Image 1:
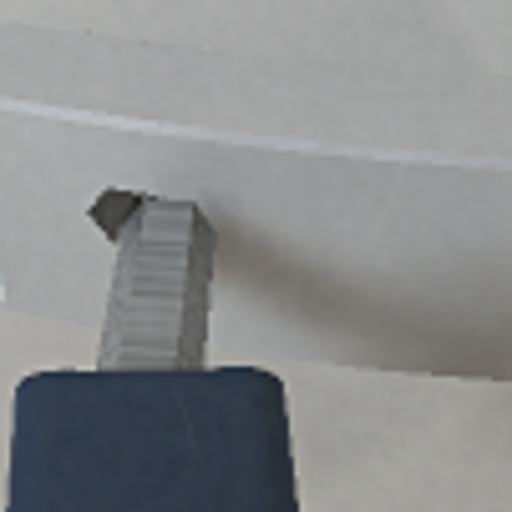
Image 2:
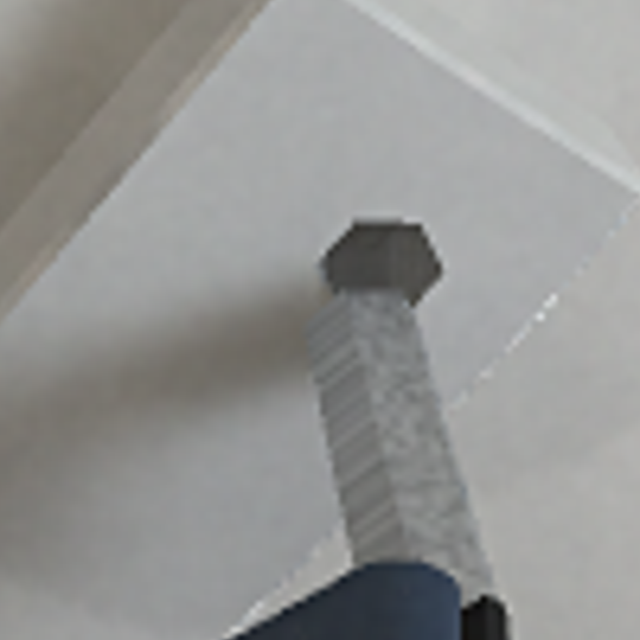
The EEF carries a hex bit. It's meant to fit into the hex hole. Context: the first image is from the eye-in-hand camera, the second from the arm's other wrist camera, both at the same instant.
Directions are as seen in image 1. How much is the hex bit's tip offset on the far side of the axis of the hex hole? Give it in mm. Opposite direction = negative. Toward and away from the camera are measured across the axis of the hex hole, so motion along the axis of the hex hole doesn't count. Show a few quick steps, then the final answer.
Image 1: tip at x=169, y=226, hex hole at x=133, y=220
Image 2: tip at x=361, y=321, hex hole at x=379, y=270
Let g be the gap along the axis, d the offset away from image 1's camera, and s the offset to the right in image 1
s ≈ 2.7 mm
In image 1 it looks -0.5 mm out along the axis: 0.77 g + 0.64 d - 0.01 s = -0.5
In image 2 it looks 2.5 mm out along the axis: 0.54 g - 0.8 d + 0.26 s = 2.5
Solving: g = 0.8 mm, d = -1.7 mm
Answer: -1.7
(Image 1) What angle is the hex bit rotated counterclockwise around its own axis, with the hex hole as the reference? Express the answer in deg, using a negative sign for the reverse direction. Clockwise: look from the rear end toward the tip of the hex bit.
-3
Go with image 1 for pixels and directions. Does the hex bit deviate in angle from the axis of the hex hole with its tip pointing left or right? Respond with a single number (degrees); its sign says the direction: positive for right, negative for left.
-8
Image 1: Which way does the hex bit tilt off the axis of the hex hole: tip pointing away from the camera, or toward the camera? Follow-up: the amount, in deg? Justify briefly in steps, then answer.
If it were straight, the hex bit would be seen about 50° from end-on
It's seen about 39° from end-on
Its rear end leans 50 - 39 = 11° toward the camera, so its tip points away from the camera
Answer: Away, 11°
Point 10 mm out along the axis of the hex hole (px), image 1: x=94, y=315
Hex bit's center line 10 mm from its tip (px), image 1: x=157, y=313
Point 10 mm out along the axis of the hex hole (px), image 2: x=414, y=367
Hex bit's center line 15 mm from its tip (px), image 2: x=412, y=527
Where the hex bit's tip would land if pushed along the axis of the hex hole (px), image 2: x=358, y=314
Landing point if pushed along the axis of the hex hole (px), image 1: x=172, y=219
